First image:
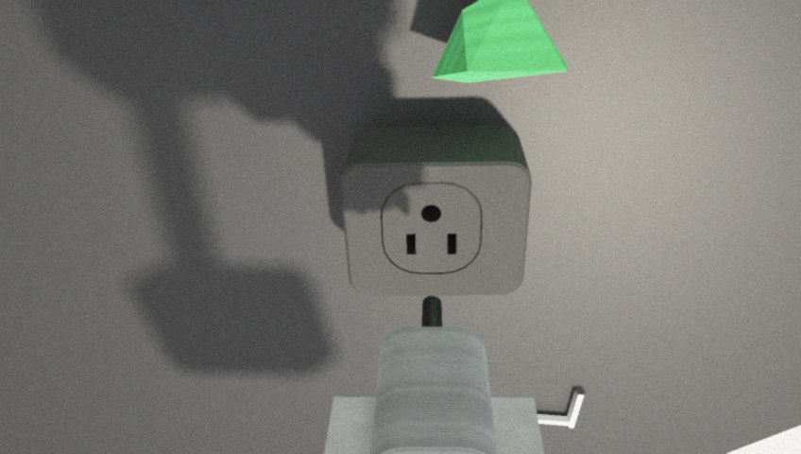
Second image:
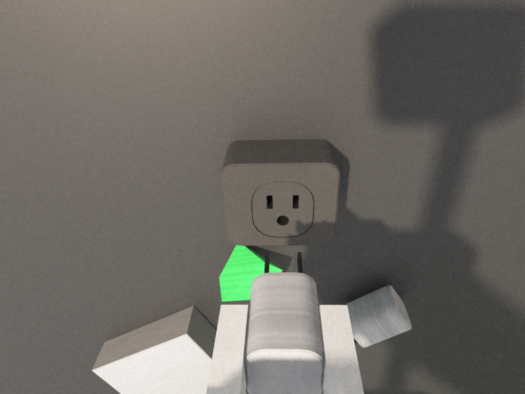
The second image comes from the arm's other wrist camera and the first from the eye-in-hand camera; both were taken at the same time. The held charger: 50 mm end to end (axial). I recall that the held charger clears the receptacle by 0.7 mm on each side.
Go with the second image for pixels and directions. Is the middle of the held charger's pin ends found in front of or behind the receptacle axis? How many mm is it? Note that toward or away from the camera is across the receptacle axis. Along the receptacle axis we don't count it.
in front, 1 mm

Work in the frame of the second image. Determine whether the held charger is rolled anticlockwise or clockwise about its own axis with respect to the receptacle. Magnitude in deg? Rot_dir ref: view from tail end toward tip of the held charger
0 degrees

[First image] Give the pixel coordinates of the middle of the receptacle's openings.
(431, 230)

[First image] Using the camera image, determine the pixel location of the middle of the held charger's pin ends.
(432, 320)

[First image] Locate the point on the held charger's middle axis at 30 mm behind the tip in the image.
(433, 413)

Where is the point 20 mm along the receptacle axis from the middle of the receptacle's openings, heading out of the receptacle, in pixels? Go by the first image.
(431, 268)

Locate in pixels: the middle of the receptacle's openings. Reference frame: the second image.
(282, 210)

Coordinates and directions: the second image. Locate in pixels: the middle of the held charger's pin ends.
(283, 267)

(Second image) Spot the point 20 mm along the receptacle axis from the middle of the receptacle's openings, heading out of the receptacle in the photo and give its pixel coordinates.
(283, 235)

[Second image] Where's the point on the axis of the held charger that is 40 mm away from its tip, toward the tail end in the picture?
(284, 351)

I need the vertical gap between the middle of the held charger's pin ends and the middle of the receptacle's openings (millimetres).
42 mm

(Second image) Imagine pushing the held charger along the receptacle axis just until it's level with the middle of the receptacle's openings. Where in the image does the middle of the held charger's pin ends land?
(282, 210)

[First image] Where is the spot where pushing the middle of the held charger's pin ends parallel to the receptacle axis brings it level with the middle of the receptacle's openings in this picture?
(431, 231)
